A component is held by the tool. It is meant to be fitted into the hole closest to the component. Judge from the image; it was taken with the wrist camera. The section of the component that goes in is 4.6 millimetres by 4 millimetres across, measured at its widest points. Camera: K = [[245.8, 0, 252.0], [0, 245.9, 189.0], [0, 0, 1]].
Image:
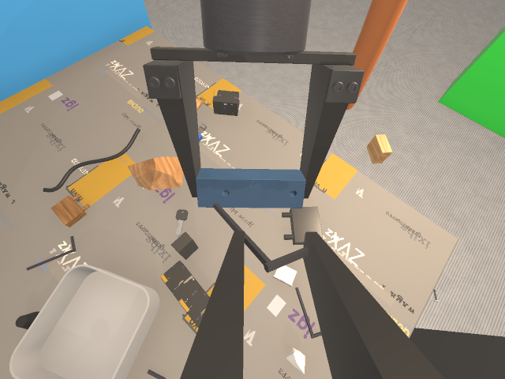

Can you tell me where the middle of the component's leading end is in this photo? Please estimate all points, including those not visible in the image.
(215, 205)

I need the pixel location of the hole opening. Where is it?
(225, 192)

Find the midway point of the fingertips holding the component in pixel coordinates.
(274, 242)

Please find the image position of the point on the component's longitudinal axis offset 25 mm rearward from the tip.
(232, 224)

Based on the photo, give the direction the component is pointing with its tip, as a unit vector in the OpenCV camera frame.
[-0.50, -0.38, 0.77]

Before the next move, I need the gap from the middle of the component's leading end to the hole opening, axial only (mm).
21

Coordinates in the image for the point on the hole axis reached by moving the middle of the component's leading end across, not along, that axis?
(223, 206)

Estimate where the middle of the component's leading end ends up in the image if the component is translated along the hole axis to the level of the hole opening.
(218, 192)

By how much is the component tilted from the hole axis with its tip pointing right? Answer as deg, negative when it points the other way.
-28.4

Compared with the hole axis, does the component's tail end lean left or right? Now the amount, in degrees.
28.4 degrees right

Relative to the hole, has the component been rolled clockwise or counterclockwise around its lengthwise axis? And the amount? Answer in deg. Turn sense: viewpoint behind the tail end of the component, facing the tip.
Hard to tell from this view: probably between 32.0 degrees clockwise and 11.0 degrees counterclockwise. A closer look or another angle would help.

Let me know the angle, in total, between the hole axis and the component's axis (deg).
29.0
